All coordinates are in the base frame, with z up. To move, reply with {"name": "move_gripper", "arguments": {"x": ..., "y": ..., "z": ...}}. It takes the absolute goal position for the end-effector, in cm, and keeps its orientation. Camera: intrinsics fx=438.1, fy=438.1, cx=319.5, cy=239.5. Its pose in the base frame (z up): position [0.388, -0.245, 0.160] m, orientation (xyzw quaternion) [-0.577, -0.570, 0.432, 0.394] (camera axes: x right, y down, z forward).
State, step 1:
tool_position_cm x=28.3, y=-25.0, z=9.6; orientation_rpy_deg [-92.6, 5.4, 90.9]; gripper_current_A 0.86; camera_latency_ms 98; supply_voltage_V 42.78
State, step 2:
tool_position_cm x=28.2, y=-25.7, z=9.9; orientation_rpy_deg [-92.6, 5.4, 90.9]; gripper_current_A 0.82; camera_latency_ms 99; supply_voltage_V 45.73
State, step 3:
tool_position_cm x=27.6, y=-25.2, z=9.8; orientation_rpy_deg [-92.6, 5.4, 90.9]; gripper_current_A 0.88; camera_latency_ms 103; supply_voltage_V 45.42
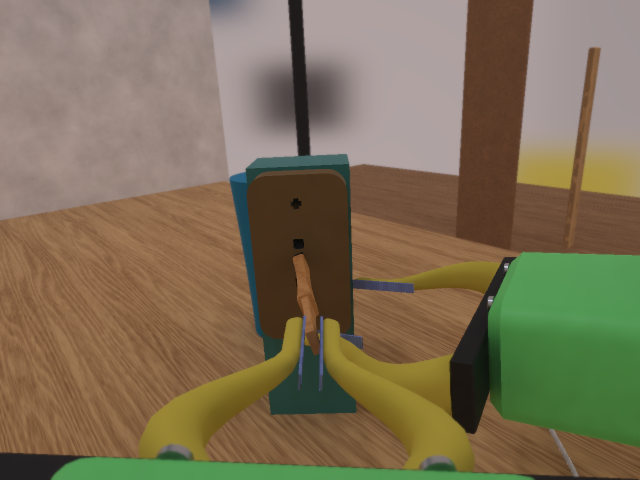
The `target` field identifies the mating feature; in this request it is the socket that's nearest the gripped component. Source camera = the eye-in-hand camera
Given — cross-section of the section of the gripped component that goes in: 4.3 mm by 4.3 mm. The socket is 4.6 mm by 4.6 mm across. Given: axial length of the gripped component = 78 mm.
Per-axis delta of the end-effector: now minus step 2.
x=-0.6, y=0.5, z=-0.1
